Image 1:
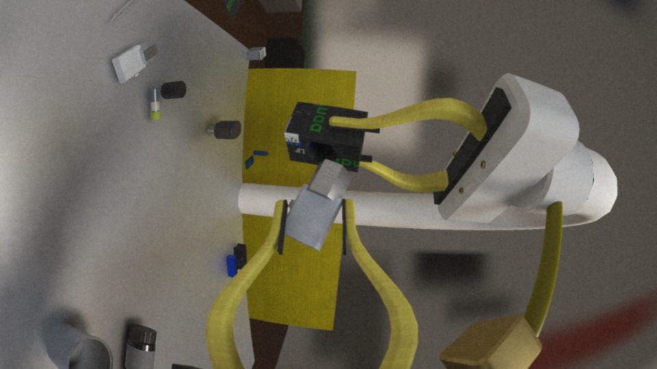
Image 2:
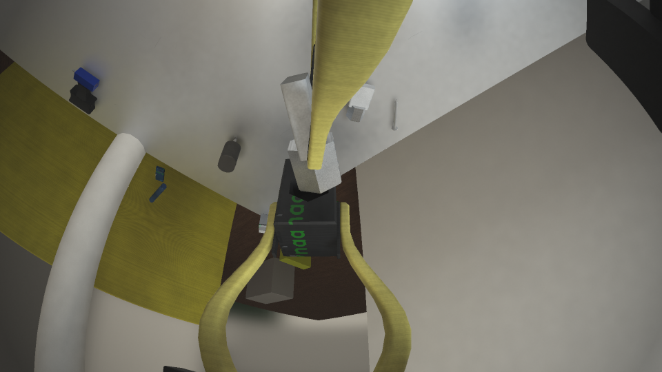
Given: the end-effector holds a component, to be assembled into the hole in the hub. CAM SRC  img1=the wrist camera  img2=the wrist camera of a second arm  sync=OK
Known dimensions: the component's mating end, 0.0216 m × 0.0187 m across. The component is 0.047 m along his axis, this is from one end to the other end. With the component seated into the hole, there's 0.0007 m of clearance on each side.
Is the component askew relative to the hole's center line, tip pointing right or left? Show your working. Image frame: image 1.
Tip at [335, 169]
30 mm back along its center line: [312, 214]
If it were straight, that would be at [323, 215]
The difference has a component of 10.9 px left
At about 1.85 px/mm, that's 10.9 / 1.85 = 5.9 mm
Its tail end leans asin(5.9 / 30) = 11° that way, so its tip points right
So: Right
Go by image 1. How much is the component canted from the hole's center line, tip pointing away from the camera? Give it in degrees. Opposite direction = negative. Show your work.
If it were straight, the component would be seen about 57° from end-on
It's seen about 69° from end-on
Its tail end leans 69 - 57 = 12° away from the camera, so its tip points toward the camera
So: -12
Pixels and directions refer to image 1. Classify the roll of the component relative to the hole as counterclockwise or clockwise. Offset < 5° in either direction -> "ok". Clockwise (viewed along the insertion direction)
ok
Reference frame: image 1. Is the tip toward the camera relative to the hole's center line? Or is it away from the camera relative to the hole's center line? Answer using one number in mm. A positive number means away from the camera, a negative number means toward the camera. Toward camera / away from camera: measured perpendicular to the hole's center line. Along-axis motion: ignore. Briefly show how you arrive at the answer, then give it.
Image 1: tip at [335, 169], hole at [321, 153]
Image 2: tip at [320, 181], hole at [309, 185]
Let g be the gap along the axis, d the offset away from image 1's camera, and s the offset to the right in image 1
s ≈ 11.2 mm
In image 1 it looks 6.4 mm out along the axis: 0.81 g + 0.58 d - 0.02 s = 6.4
In image 2 it looks 5.2 mm across the axis (right is positive): -0.96 d - 0.29 s = 5.2
Solving: g = 14.5 mm, d = -8.8 mm
So: -8.8
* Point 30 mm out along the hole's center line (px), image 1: [309, 193]
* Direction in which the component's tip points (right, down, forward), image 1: [0.43, -0.85, 0.30]
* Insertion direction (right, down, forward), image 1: [0.22, -0.84, 0.49]
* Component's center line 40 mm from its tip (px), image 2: [299, 93]
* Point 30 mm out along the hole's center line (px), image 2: [304, 137]
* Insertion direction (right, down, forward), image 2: [0.02, 0.71, 0.70]
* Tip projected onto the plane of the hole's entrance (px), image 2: [321, 202]
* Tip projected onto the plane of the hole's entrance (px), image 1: [340, 149]
